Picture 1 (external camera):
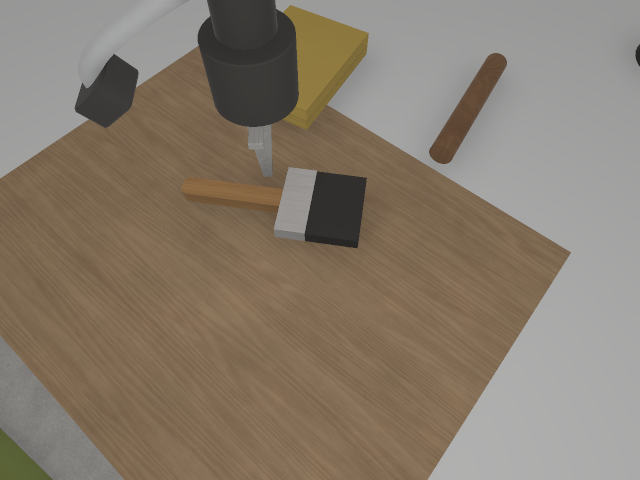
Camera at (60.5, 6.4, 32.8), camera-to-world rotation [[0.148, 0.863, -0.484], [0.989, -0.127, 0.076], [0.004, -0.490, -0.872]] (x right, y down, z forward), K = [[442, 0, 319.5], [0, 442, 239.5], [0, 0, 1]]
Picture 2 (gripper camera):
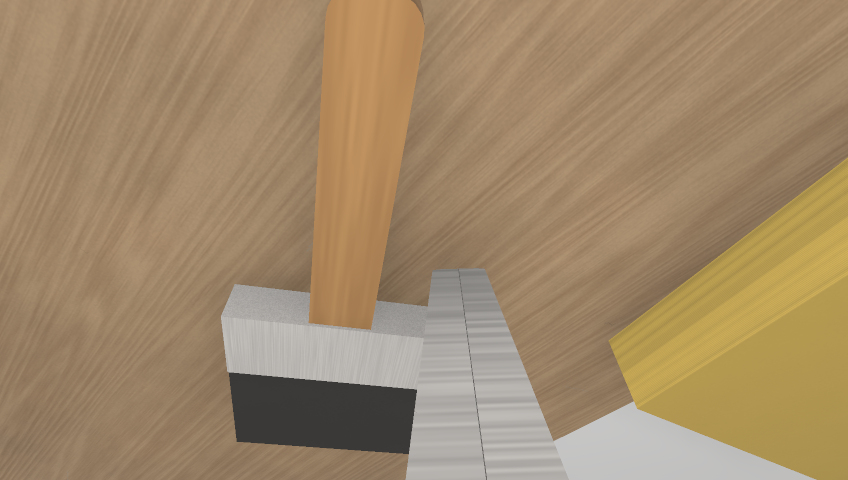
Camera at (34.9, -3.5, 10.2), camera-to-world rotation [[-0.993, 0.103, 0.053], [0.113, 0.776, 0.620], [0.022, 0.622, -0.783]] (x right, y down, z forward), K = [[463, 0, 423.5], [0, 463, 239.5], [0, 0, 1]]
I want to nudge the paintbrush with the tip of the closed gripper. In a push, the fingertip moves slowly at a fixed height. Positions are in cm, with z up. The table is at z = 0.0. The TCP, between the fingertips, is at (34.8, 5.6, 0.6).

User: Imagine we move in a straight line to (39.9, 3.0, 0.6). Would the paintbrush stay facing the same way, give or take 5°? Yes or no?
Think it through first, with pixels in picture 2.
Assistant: The push goes from (457, 276) to (251, 223).
In picture 2, it goes mostly left.
The center of mass is at (339, 333).
The push's line passes above the center of mass.
Pushing left, above the center of mass, turns it counterclockwise.
Answer: No
